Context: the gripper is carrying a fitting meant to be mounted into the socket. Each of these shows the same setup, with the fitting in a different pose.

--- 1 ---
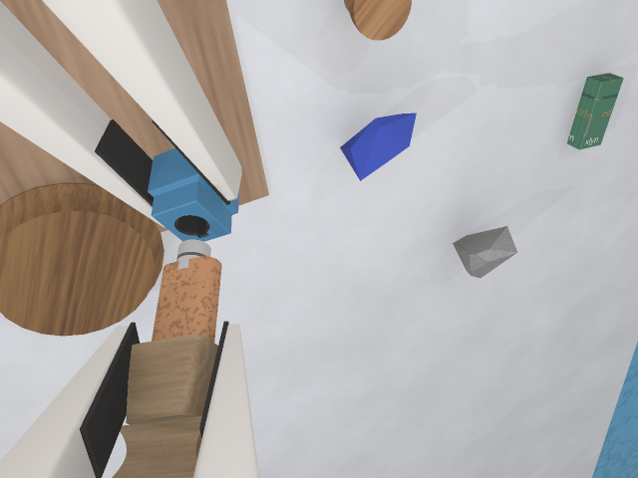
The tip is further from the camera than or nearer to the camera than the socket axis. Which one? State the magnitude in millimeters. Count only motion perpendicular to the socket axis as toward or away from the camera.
nearer, 1 mm
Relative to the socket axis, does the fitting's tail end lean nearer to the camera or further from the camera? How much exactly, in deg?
further, 2°
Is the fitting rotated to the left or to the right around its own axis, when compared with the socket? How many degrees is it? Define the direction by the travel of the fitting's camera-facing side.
right, 2°
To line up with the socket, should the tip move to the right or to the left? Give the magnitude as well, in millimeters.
left, 2 mm
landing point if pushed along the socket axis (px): (197, 223)

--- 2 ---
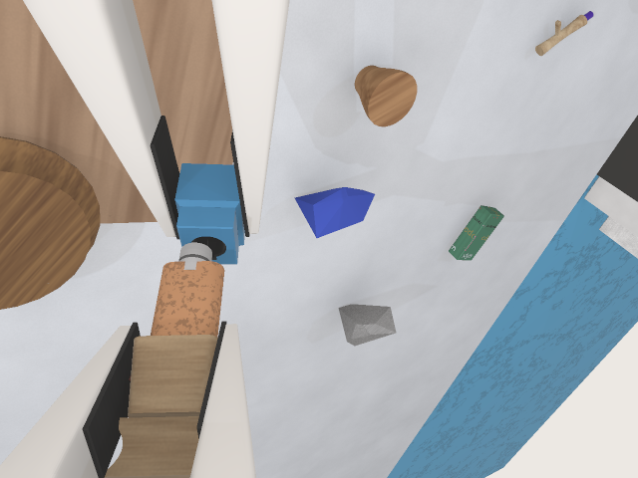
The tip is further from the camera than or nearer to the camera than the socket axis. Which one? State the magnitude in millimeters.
further, 2 mm
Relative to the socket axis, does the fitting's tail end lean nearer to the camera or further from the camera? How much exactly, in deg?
0°
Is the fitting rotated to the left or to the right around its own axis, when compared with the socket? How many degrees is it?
left, 4°
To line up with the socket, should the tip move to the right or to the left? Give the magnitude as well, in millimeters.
right, 3 mm
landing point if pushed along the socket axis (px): (197, 249)

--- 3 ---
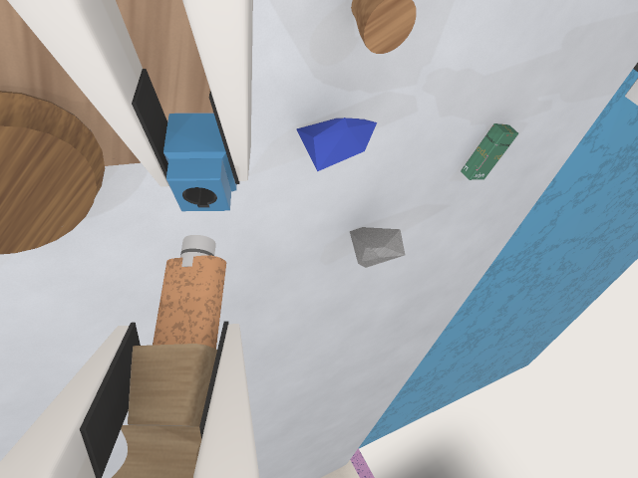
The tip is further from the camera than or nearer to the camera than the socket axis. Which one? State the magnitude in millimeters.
nearer, 5 mm
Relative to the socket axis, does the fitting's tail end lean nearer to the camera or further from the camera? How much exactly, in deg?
further, 3°
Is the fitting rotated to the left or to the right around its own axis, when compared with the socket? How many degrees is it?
left, 19°
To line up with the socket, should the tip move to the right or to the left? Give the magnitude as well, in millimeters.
left, 1 mm
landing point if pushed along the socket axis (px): (204, 189)

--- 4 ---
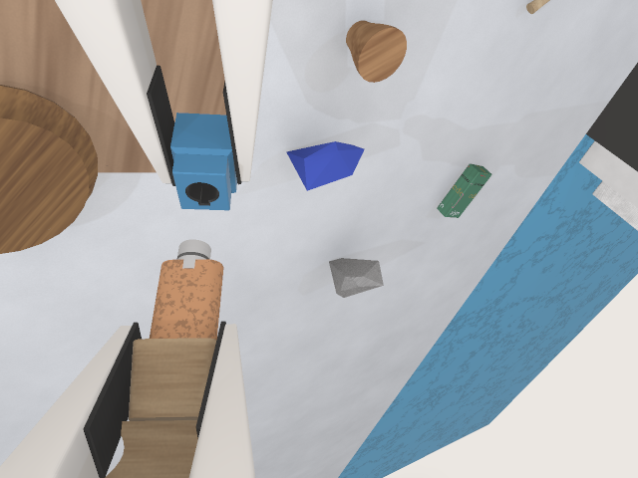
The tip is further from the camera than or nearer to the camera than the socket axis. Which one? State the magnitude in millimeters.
0 mm
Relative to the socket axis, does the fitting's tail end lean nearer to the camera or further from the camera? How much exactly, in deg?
0°
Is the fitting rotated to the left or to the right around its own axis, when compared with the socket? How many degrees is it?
left, 5°
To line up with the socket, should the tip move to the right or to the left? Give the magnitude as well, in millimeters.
0 mm
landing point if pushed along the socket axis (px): (202, 193)

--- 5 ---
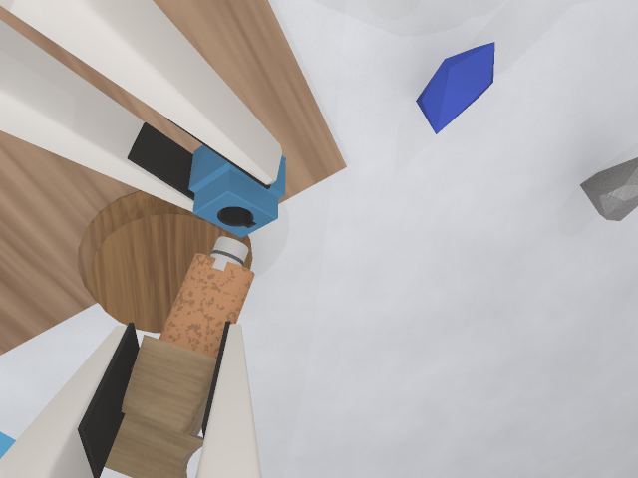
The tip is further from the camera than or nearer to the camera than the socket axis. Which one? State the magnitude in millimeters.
0 mm
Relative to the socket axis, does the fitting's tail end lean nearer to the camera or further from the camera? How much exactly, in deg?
further, 14°
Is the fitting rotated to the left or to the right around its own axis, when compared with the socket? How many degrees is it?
right, 42°
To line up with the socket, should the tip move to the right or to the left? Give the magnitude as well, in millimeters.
0 mm
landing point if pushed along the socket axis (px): (235, 216)

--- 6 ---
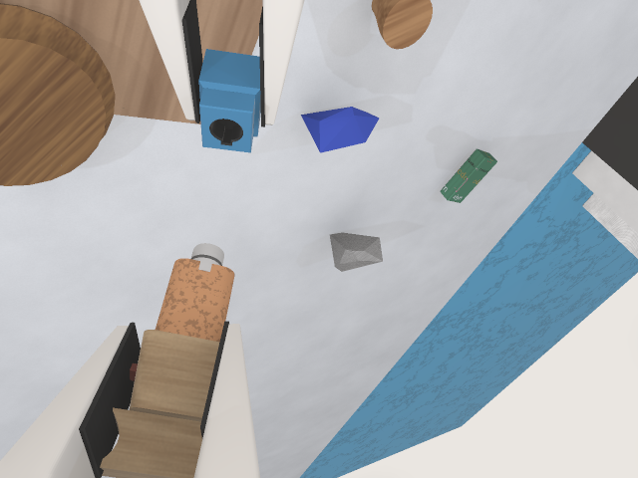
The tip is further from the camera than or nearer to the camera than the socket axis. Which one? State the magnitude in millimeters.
further, 14 mm
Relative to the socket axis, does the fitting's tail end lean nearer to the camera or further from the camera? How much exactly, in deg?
nearer, 5°
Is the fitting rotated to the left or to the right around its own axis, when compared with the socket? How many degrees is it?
right, 8°
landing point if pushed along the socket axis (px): (225, 158)

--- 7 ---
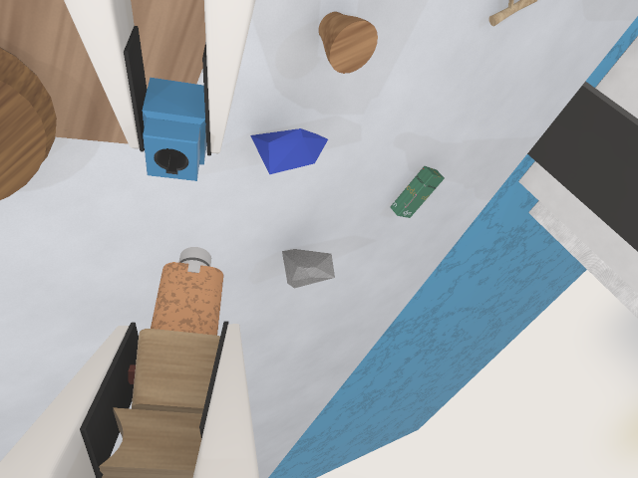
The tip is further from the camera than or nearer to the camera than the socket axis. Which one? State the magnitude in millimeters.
further, 9 mm
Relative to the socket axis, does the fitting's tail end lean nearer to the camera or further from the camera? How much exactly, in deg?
nearer, 9°
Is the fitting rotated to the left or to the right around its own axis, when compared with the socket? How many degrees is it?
right, 3°
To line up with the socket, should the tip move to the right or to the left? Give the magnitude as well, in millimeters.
left, 12 mm
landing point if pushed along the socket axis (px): (205, 183)

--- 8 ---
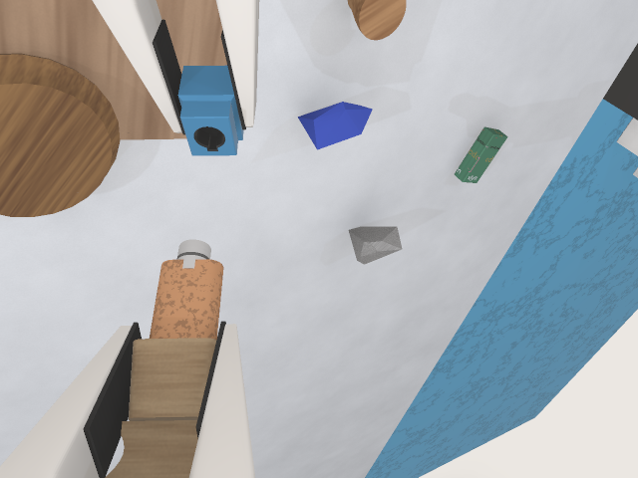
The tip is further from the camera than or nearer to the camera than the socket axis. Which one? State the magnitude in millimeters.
0 mm
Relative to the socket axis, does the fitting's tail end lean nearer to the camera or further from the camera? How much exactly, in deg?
0°
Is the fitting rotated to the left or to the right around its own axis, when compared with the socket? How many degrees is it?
0°
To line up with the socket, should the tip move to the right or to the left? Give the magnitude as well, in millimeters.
0 mm
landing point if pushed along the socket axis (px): (209, 137)
